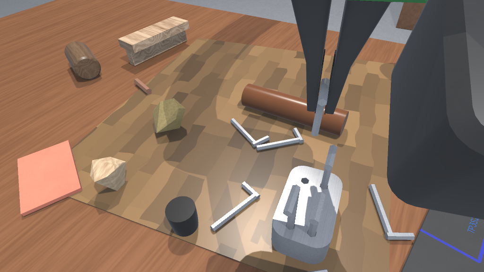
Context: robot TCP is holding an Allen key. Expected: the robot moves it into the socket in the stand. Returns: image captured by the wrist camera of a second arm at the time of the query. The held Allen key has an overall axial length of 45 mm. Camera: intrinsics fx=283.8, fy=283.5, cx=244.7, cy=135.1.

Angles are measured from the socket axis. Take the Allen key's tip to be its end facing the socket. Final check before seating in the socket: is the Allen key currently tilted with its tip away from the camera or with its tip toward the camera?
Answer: It is tilted with its tip 7.2° away from the camera.
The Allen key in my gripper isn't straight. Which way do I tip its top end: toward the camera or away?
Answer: Away from the camera.
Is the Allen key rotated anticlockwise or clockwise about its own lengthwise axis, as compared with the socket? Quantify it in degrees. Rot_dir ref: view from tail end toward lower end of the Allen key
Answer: Can't tell exactly from this view: somewhere between 17.0° clockwise and 25.0° anticlockwise. A closer look or another angle would help.
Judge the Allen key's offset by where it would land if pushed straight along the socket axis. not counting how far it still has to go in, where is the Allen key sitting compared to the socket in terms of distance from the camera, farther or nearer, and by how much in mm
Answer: farther, 12.3 mm
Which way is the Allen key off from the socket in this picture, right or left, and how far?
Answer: Right, 1.1 mm
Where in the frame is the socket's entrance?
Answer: [305, 180]
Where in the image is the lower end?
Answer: [314, 133]
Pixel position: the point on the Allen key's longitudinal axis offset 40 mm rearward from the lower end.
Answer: [324, 87]
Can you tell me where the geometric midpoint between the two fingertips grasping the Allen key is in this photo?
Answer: [321, 105]
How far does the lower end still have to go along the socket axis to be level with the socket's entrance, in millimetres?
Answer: 35.0 mm
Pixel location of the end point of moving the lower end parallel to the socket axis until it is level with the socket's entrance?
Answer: [308, 168]
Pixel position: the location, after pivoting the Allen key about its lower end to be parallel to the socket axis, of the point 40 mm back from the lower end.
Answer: [323, 81]
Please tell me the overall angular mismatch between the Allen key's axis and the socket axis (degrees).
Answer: 7.3°
